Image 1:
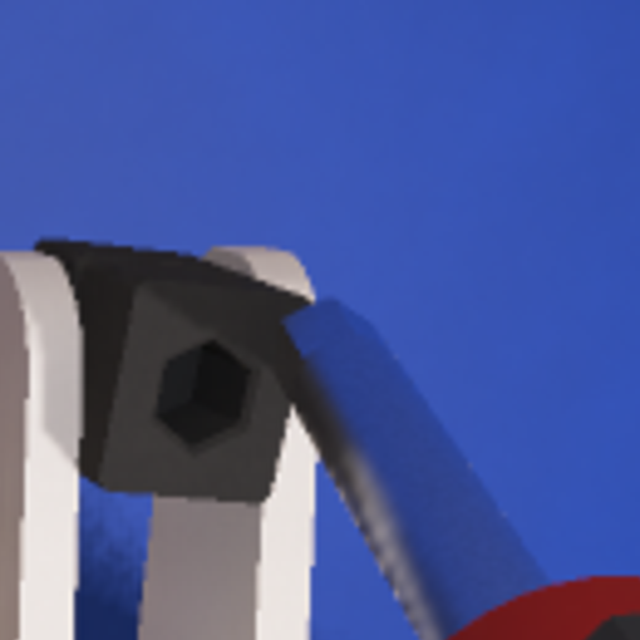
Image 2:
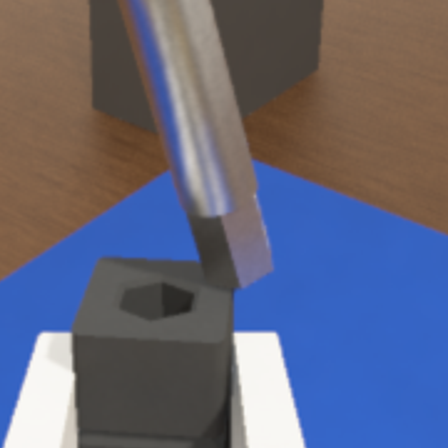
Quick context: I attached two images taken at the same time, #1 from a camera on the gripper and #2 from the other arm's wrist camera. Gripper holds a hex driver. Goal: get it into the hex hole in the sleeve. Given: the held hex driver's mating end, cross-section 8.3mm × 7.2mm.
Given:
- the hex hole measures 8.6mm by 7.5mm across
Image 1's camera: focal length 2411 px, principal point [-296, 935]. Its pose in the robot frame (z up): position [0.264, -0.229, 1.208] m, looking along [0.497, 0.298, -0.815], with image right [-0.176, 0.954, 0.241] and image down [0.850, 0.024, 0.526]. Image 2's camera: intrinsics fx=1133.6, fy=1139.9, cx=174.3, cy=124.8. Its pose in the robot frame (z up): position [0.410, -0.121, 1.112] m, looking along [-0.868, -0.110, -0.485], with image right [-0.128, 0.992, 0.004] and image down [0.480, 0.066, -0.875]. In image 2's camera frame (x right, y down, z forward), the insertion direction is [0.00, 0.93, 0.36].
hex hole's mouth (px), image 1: [205, 394]
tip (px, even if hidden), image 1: [320, 345]
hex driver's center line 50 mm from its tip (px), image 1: [484, 611]
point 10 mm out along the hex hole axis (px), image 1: [261, 421]
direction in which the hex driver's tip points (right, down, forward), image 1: [0.01, -0.54, 0.84]
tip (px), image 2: [240, 269]
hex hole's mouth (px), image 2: [156, 296]
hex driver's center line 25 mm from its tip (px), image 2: [182, 65]
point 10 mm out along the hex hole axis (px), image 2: [155, 209]
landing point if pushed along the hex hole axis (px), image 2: [239, 278]
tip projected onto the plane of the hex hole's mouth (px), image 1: [313, 342]
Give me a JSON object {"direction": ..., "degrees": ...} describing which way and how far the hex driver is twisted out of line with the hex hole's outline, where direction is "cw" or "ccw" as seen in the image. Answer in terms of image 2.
{"direction": "ccw", "degrees": 6}
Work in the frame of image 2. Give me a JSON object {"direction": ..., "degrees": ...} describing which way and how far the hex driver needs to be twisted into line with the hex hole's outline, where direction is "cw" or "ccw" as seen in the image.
{"direction": "cw", "degrees": 6}
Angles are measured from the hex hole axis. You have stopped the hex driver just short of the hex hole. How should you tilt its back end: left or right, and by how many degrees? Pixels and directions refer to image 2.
Right, 14°
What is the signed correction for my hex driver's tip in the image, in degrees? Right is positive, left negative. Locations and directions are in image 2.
-14°
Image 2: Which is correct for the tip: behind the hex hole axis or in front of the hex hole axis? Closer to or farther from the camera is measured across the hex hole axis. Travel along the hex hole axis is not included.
behind
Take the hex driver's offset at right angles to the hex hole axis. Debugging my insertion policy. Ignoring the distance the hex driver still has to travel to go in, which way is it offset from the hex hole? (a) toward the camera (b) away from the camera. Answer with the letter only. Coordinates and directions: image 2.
b
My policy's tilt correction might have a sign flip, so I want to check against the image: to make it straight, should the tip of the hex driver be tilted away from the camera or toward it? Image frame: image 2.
The tip should be tilted toward the camera.
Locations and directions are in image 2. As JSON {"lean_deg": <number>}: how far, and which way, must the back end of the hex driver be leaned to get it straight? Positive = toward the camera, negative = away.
{"lean_deg": -9}
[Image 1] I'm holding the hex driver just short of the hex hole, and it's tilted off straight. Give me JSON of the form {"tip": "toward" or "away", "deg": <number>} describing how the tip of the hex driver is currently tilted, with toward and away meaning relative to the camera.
{"tip": "away", "deg": 10}
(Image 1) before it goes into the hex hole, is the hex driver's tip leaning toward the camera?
no
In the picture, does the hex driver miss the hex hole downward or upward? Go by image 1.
It misses upward in the picture.
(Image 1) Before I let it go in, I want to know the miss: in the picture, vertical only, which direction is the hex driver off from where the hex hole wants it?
Up
